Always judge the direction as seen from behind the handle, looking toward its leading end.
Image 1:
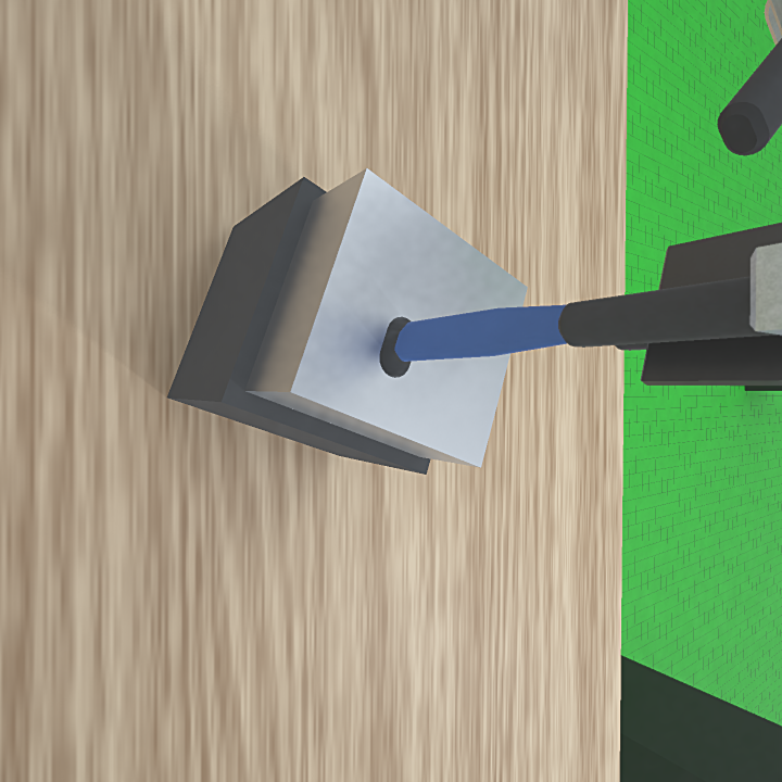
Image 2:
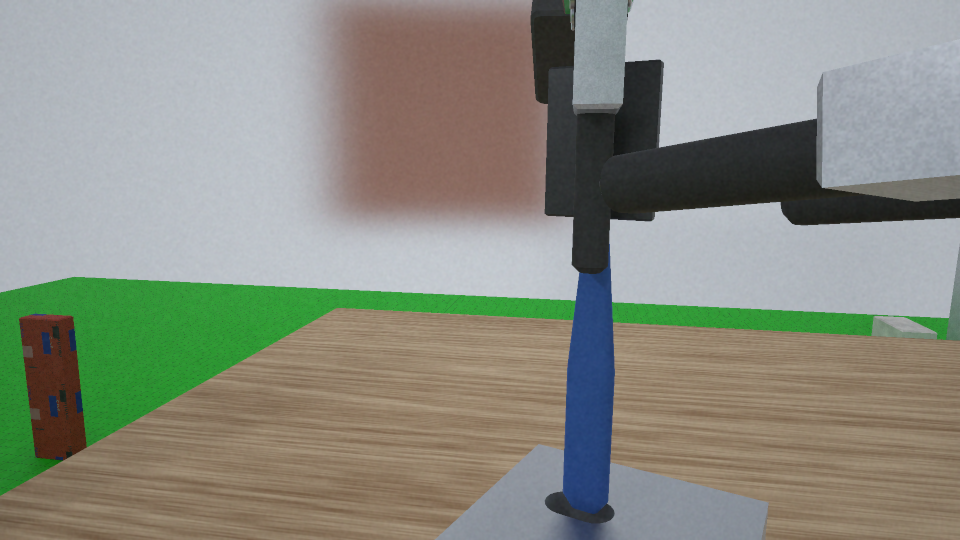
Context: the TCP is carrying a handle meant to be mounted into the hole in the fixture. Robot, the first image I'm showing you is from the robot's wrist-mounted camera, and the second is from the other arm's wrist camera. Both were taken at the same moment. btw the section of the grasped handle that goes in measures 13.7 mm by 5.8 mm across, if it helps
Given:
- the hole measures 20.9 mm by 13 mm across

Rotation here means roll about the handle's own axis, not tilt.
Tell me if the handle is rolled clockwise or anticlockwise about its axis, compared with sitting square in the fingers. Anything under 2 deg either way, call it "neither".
Clockwise

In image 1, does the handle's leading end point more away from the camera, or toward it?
Away

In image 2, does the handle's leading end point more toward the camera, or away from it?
Away
